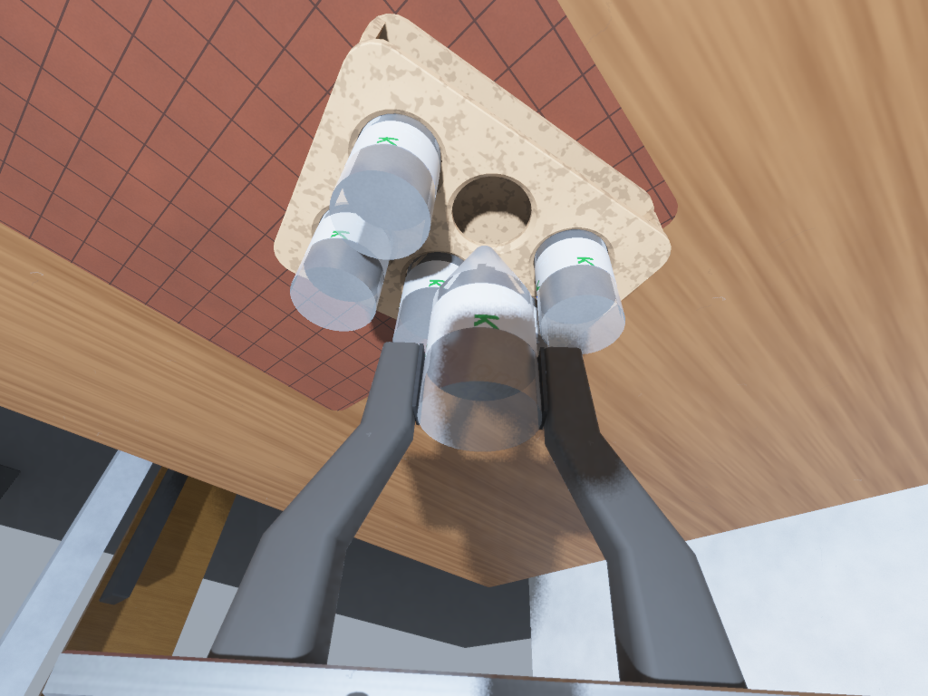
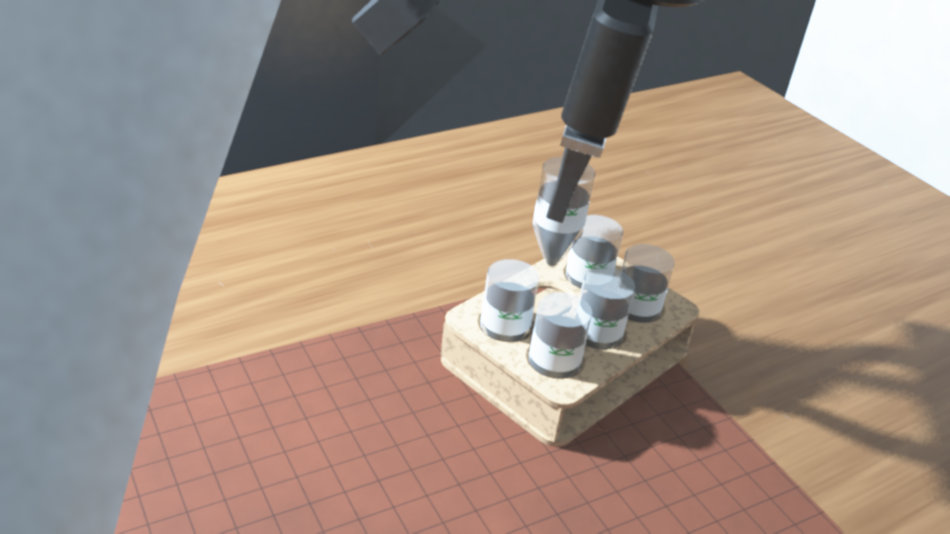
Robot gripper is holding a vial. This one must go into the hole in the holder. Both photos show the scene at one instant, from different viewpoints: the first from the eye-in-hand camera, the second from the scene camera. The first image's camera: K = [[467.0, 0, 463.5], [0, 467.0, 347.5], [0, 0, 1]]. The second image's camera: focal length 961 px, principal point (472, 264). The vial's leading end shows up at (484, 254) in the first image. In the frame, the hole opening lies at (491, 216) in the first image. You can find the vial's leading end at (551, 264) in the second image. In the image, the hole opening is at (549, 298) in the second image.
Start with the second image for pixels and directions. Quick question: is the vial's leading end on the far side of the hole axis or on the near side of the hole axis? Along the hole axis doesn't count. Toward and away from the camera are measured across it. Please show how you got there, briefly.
The second image: tip at (551, 264), hole at (549, 298)
The first image: tip at (484, 254), hole at (491, 216)
Let g be the gap along the axis, d the offset away from the second image's camera, and s the offset to the right in the second image
s ≈ -2.4 mm
In the second image it looks 19.3 mm out along the axis: 0.79 g + 0.61 d = 19.3
In the first image it looks -2.1 mm across the axis (right is positive): 1.0 d + 0.02 s = -2.1
Solving: g = 26.0 mm, d = -2.1 mm
=> Near side

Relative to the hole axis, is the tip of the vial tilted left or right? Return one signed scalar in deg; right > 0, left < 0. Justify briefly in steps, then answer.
Tip at (551, 264)
20 mm back along its center line: (556, 235)
If it were straight, that would be at (556, 235)
The difference has a component of 0.0 px left
At about 1.79 px/mm, that's 0.0 / 1.79 = 0.0 mm
Its tail end leans asin(0.0 / 20) = 0° that way
=> 0

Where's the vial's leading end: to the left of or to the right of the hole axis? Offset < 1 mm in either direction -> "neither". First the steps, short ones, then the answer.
Tip at (551, 264), hole at (549, 298)
Gap along the axis ≈ 25.9 mm
Pushed straight in, it lands at (545, 299)
Its miss has a component of 4.0 px left
Scale that way ≈ 1.7 px/mm
Offset = 4.0 / 1.7 = 2.4 mm
=> Left

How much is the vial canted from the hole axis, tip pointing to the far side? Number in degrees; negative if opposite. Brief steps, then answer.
If it were straight, the vial would be seen about 55° from end-on
It's seen about 55° from end-on
Its tail end leans 55 - 55 = 0°
=> 0
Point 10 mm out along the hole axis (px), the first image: (491, 232)
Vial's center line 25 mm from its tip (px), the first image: (482, 307)
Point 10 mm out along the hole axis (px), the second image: (551, 284)
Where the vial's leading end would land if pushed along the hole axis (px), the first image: (485, 211)

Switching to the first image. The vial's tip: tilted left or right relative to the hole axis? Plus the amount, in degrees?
0°

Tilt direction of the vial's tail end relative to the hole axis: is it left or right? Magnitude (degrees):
0°
